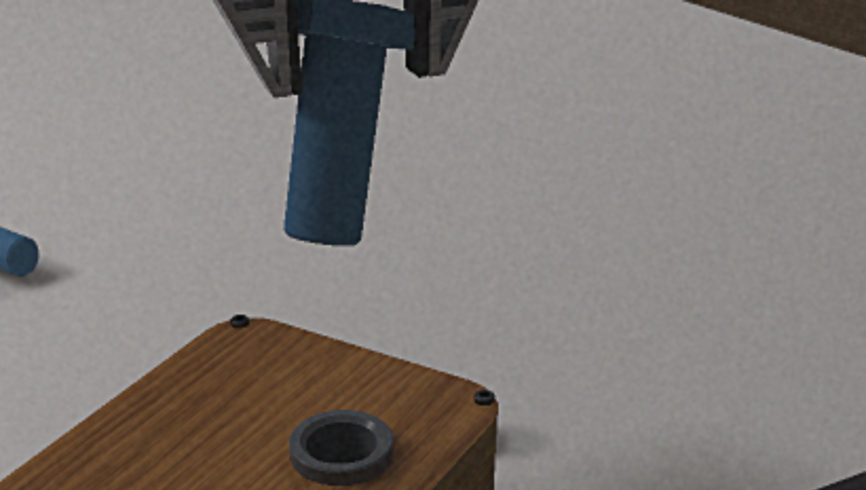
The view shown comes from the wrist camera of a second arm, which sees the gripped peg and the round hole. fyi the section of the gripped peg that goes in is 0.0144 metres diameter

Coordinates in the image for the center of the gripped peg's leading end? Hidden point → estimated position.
[321, 239]
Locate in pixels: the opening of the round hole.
[341, 438]
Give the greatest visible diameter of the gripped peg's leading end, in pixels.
68 px
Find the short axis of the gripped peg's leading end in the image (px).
9 px
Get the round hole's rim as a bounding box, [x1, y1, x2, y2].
[305, 418, 376, 460]
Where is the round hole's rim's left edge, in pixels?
[305, 440]
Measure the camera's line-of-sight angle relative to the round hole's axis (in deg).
54°
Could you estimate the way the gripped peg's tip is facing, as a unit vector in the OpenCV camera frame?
[-0.14, 0.93, 0.35]
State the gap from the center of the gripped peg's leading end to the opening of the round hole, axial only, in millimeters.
45.1 mm
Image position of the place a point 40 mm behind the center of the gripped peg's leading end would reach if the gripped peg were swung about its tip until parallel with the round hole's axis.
[308, 11]
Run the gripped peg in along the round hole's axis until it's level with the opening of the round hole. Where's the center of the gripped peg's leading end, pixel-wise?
[333, 437]
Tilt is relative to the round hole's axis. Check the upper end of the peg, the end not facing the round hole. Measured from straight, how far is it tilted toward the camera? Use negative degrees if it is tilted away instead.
-19°
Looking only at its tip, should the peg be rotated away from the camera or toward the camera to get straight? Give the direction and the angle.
Away from the camera, 19°
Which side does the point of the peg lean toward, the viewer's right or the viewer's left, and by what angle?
The viewer's left, 10°
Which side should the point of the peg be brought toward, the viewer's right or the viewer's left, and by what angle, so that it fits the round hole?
The viewer's right, 10°
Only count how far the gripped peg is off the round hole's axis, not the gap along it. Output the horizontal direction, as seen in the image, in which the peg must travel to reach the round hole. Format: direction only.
right
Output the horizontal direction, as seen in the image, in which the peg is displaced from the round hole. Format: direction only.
left
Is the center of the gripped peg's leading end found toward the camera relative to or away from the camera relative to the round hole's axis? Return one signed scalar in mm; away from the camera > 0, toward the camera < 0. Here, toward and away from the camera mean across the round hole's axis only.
+0.4
